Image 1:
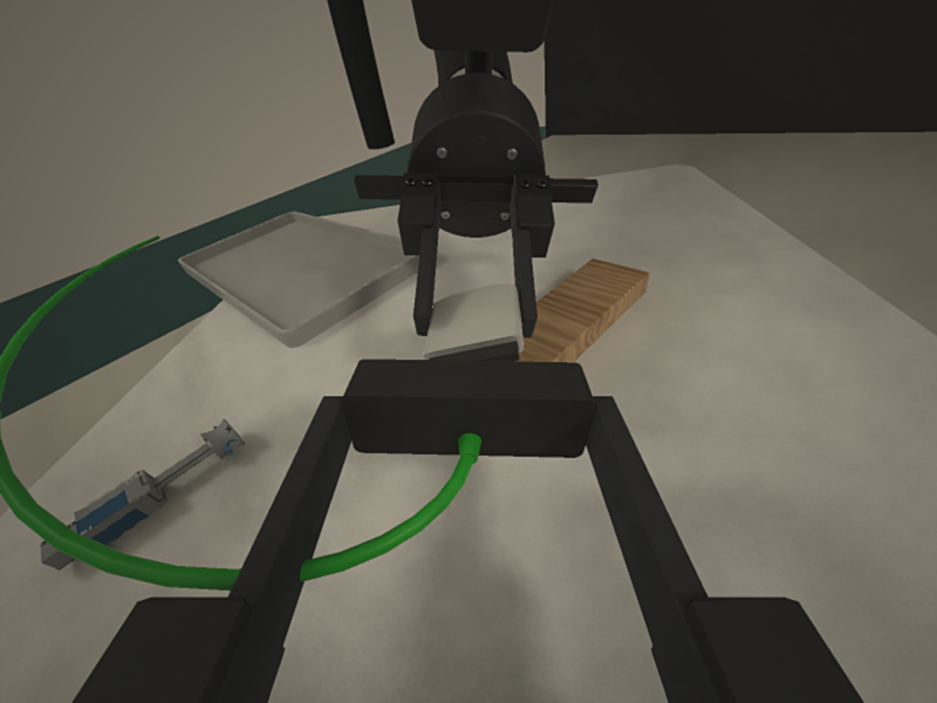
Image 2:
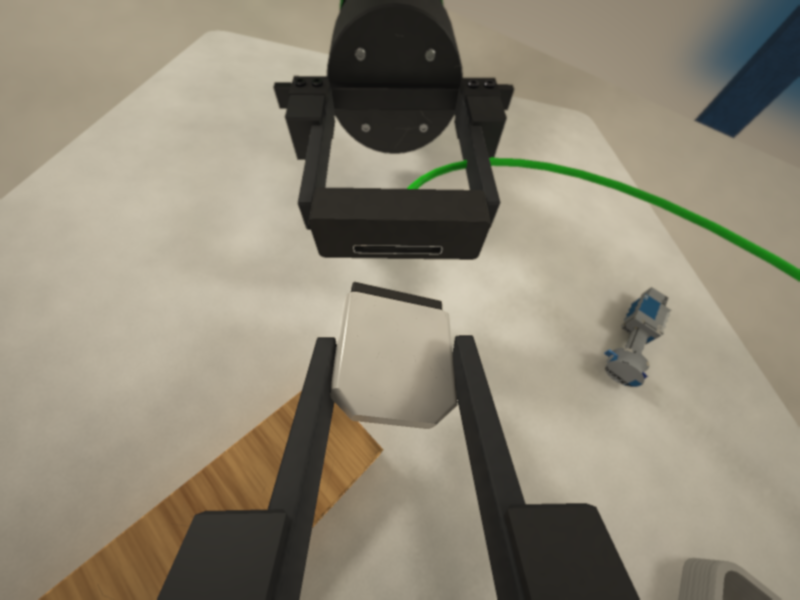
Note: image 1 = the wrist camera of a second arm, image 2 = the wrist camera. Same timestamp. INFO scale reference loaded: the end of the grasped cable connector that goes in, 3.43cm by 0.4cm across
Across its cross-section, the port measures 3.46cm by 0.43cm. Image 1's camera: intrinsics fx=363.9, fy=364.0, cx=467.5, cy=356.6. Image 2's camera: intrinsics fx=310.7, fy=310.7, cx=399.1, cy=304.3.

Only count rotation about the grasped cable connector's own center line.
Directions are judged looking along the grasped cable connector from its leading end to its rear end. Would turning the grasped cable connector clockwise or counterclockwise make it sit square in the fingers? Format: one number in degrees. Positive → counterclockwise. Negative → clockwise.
-18
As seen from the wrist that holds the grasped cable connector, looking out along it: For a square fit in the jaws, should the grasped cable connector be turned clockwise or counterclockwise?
Counterclockwise
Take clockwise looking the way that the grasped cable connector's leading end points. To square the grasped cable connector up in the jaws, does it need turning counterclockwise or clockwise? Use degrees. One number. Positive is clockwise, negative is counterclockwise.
-18
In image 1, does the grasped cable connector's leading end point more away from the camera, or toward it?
Toward
